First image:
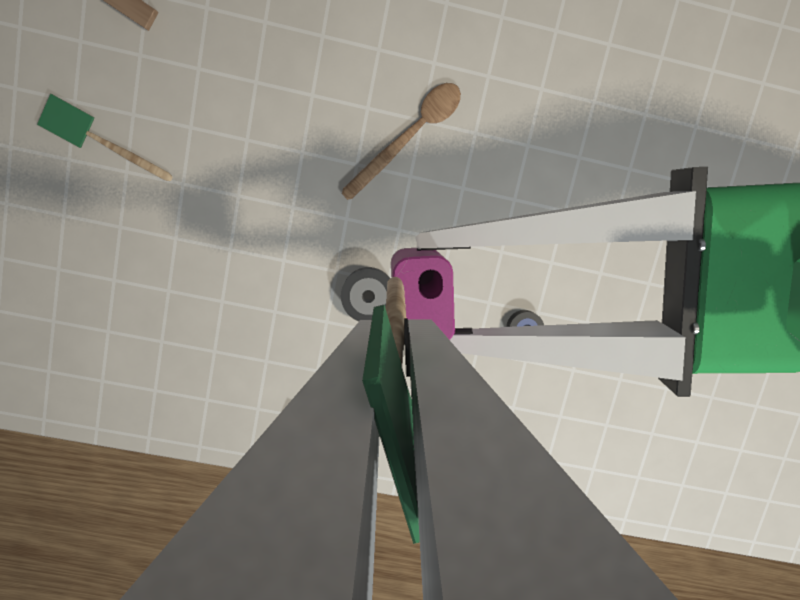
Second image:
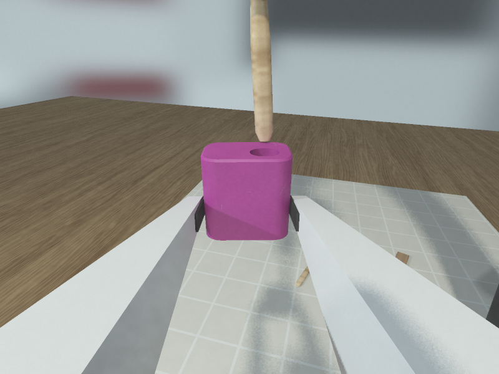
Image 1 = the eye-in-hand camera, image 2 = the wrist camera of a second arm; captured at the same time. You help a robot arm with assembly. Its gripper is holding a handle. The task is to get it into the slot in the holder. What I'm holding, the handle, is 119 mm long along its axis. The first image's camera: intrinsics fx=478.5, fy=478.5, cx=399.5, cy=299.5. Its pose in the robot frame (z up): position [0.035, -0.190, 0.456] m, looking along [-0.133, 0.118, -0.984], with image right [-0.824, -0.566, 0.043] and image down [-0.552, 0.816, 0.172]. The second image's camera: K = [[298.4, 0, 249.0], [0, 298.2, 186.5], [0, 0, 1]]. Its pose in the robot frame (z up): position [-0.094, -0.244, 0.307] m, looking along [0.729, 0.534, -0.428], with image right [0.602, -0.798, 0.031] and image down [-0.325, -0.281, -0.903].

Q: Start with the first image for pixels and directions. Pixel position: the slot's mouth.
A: [430, 284]
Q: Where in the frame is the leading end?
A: [395, 284]
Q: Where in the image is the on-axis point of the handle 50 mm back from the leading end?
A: [395, 324]
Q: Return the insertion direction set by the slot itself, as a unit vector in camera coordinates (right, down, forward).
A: [-0.04, -0.20, 0.98]
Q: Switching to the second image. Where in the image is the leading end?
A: [264, 140]
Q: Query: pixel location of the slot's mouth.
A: [264, 152]
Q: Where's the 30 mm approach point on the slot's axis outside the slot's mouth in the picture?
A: [266, 73]
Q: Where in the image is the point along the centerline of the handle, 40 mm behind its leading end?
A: [260, 41]
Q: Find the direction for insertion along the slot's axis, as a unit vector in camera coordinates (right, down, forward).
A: [0.00, 0.91, 0.42]
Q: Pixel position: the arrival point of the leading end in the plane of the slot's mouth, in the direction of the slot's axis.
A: [264, 142]
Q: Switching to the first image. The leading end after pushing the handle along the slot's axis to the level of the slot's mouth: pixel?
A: [395, 284]
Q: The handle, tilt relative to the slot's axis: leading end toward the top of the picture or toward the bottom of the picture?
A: up
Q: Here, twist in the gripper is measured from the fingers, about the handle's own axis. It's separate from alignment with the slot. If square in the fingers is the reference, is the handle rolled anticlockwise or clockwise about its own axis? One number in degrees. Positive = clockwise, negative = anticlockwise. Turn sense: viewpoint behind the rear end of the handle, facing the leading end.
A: -15
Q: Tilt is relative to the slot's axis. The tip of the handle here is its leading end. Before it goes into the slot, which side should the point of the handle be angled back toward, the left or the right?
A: It should be angled back toward the left.
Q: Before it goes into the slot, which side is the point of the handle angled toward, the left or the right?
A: It's angled toward the right.
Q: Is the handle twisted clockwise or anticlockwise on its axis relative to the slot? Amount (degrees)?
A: anticlockwise, 12 deg
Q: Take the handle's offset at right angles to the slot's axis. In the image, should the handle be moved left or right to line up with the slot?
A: Right
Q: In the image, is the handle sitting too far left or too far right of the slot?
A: Left
